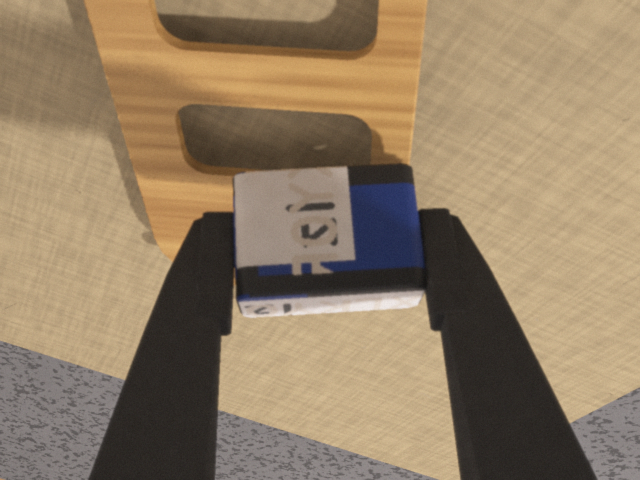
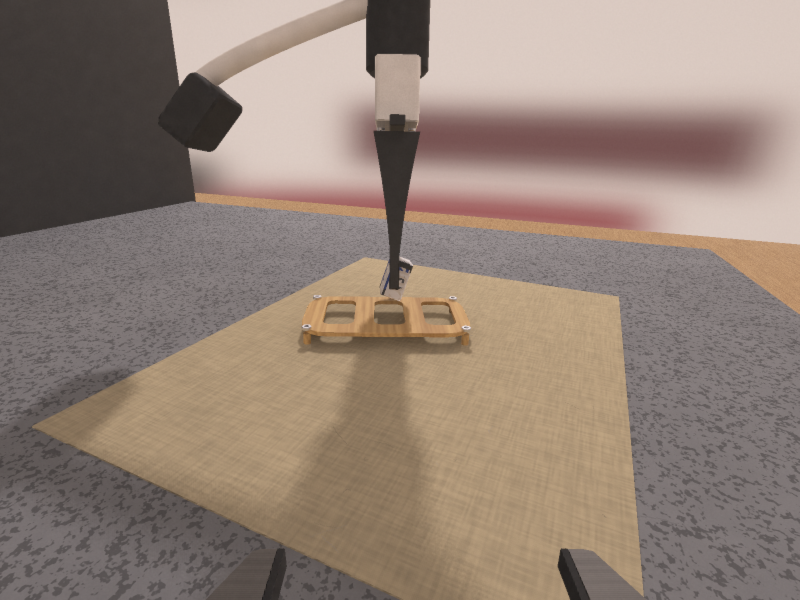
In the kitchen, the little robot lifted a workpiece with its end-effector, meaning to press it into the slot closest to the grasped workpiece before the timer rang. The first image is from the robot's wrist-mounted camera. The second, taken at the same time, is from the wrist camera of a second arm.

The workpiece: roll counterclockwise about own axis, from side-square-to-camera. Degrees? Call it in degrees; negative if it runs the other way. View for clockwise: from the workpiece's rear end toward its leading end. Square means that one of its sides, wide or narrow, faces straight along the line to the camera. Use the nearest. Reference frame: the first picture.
-2
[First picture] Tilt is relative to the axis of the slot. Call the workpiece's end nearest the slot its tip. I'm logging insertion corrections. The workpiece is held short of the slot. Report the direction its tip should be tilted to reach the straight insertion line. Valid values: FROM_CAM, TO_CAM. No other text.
FROM_CAM
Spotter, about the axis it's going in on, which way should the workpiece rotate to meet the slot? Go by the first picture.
Counterclockwise
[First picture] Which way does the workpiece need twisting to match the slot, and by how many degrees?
Counterclockwise, 2°
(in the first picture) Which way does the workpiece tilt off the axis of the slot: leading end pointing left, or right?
left
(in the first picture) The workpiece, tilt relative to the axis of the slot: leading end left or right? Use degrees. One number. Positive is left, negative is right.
13
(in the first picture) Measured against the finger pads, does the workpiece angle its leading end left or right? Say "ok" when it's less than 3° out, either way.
ok
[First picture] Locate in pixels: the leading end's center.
[322, 182]
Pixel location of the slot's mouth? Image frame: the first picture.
[274, 146]
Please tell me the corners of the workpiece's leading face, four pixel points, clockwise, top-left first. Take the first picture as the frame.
[234, 172], [411, 162], [403, 191], [240, 200]
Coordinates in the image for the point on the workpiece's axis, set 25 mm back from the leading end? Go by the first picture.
[330, 289]
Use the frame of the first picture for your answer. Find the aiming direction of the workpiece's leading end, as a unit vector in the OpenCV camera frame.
[-0.07, -0.93, 0.35]
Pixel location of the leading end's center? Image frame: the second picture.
[389, 293]
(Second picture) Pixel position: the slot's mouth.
[389, 311]
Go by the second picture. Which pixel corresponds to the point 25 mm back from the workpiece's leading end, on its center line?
[400, 262]
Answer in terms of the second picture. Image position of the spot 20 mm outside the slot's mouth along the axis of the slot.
[389, 286]
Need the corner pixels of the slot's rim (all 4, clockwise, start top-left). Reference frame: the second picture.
[374, 300], [402, 300], [405, 324], [374, 324]
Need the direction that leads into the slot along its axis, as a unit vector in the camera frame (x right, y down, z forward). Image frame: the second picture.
[-0.03, 0.93, 0.37]
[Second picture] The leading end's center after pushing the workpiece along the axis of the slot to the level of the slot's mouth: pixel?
[389, 305]
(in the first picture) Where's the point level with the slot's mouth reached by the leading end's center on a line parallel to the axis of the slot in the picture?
[327, 151]
